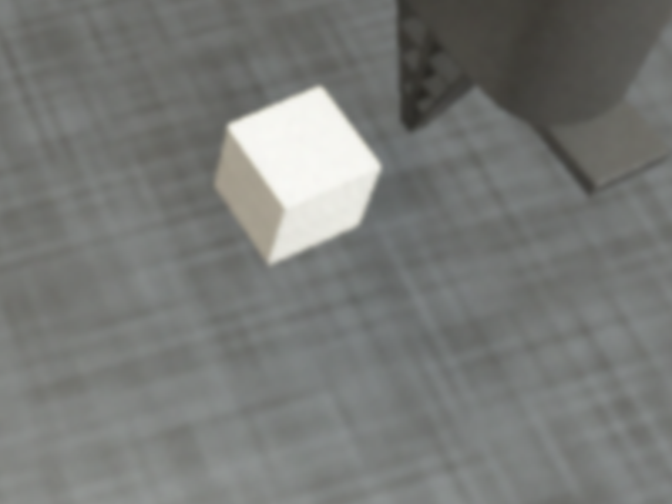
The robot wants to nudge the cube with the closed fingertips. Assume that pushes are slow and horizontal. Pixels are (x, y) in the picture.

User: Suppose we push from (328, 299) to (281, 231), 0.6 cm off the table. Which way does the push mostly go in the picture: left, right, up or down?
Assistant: up

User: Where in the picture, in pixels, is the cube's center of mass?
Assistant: (294, 176)

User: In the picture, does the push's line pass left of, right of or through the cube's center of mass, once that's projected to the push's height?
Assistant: Left of it

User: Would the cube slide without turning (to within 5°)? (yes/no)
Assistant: no
